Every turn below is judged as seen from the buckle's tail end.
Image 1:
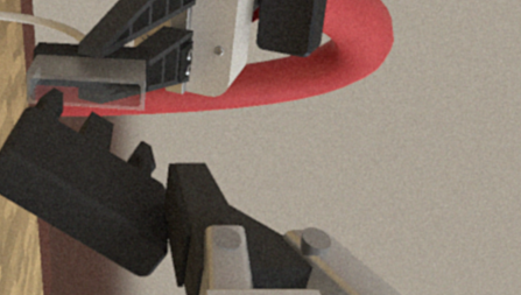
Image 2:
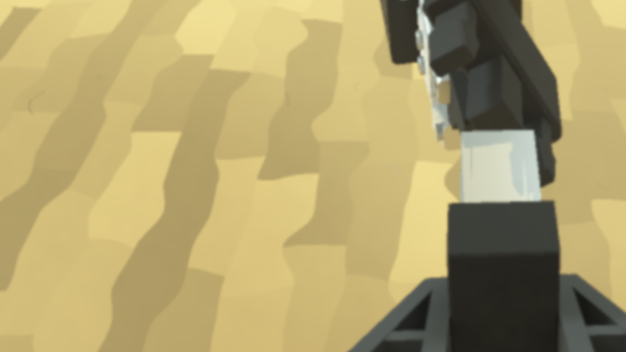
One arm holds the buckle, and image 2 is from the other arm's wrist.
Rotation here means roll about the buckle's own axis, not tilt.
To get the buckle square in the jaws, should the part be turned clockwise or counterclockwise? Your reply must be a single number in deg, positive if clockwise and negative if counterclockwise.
-30
